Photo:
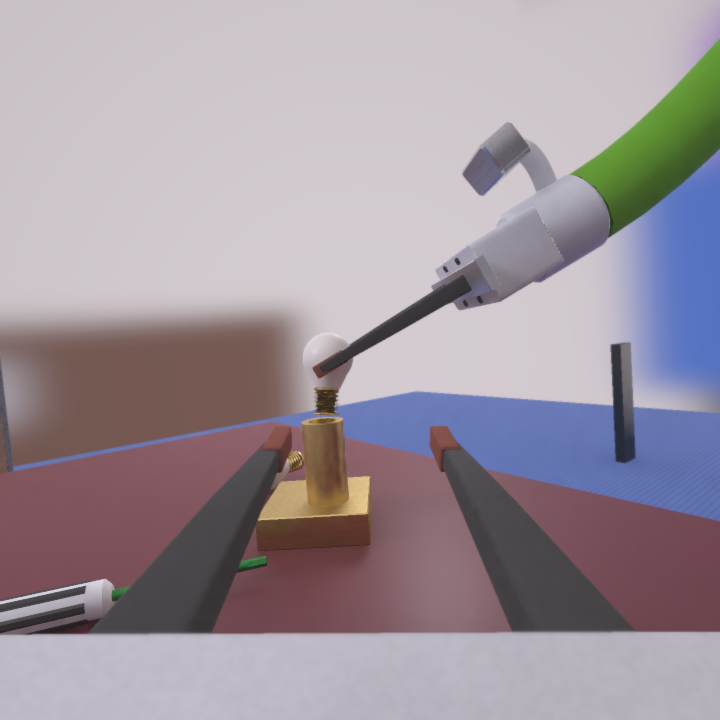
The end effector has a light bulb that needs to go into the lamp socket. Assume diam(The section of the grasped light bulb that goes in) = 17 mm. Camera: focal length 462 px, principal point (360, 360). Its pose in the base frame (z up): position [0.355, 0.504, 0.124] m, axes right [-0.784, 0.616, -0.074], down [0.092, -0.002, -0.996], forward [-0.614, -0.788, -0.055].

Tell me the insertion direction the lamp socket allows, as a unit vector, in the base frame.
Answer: [0.00, 0.00, -1.00]

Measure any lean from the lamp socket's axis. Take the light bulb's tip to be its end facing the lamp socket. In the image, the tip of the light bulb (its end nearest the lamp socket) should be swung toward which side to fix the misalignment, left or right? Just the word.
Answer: right

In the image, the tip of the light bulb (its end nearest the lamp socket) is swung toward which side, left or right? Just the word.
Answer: left

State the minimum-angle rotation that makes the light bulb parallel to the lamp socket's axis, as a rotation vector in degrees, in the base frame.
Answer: [-5, 11, 0]

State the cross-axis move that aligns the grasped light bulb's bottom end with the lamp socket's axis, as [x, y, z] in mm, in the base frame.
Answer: [2.3, -1.1, 0.0]

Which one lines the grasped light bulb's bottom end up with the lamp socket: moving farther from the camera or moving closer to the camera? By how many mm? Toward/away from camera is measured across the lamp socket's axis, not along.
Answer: Can't tell exactly from this view: probably between 11 mm closer and 4 mm farther. I'd look again from closer, or from another side.

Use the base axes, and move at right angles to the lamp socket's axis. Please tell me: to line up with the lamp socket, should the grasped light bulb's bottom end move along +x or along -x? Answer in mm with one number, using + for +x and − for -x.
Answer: 2

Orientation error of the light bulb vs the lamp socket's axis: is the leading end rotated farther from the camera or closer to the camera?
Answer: closer

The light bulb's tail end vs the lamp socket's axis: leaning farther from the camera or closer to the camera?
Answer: farther

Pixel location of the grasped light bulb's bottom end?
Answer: (325, 415)

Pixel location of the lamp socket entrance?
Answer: (322, 420)

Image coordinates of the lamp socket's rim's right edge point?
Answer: (335, 419)

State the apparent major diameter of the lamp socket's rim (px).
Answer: 27 px

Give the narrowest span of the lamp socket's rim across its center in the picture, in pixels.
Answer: 5 px

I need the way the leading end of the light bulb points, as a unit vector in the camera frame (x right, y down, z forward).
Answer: [-0.03, 0.99, -0.13]

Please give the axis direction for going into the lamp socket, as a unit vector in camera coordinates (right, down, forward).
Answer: [0.07, 1.00, 0.06]

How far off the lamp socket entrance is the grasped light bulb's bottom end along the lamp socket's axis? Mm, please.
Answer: 3 mm

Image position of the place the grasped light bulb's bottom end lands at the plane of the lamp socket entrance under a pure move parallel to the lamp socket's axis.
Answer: (326, 420)

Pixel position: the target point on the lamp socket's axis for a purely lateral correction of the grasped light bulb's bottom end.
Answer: (321, 415)
